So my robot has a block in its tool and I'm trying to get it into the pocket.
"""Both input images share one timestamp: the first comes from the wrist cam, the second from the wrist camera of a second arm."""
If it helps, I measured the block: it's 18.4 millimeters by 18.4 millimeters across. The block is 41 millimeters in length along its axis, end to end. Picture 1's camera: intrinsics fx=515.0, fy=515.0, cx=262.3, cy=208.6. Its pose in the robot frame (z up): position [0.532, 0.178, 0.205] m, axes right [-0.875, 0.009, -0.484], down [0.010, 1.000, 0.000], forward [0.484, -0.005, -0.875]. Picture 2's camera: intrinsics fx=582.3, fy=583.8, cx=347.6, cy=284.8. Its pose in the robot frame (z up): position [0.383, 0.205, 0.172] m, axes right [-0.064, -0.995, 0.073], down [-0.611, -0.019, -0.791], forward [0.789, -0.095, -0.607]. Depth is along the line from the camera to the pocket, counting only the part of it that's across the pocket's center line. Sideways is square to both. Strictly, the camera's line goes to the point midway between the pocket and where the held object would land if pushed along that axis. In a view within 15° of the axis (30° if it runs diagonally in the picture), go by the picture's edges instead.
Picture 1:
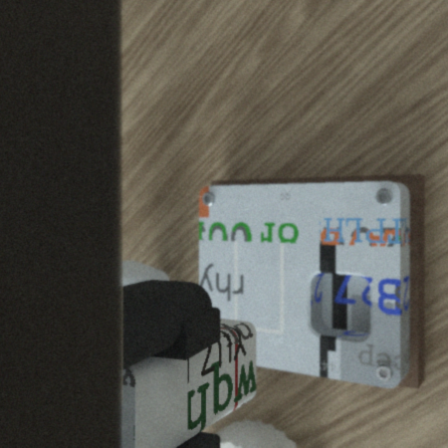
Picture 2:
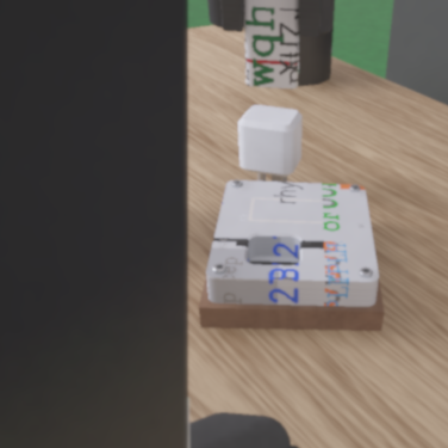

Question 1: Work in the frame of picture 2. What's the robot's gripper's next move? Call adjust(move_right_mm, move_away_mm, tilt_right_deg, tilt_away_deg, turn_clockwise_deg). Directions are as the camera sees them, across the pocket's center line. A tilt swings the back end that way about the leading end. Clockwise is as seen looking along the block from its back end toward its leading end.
adjust(0.0, -1.7, 0, 0, 0)
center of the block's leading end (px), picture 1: [223, 356]
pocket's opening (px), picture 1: [338, 305]
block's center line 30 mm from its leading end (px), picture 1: [137, 395]
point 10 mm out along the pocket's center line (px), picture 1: [328, 310]
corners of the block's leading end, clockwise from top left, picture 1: [193, 314], [256, 322], [256, 400], [193, 387]
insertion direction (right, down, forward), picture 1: [0.48, 0.00, 0.88]
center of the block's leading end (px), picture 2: [272, 79]
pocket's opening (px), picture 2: [274, 248]
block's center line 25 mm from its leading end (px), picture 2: [272, 6]
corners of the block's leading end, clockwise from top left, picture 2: [249, 69], [298, 72], [297, 89], [245, 86]
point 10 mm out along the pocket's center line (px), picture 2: [273, 229]
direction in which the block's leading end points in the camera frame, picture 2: [-0.07, 0.79, 0.61]
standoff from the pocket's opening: 74.5 mm
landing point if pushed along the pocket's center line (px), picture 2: [273, 246]
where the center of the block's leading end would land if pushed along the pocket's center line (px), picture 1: [334, 305]
